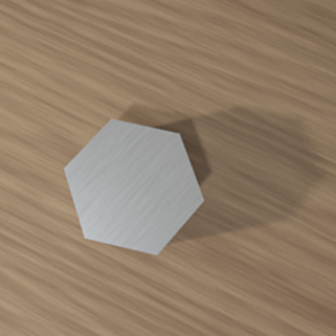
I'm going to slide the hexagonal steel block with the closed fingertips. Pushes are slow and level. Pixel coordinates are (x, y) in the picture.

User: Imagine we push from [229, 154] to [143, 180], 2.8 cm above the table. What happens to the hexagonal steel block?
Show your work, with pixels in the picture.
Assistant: In the picture, it goes mostly left.
The center of mass is at [128, 188].
The push's line passes through the center of mass.
Pushing left, through the center of mass, slides it with almost no turn.
Answer: It slides along with almost no turn.
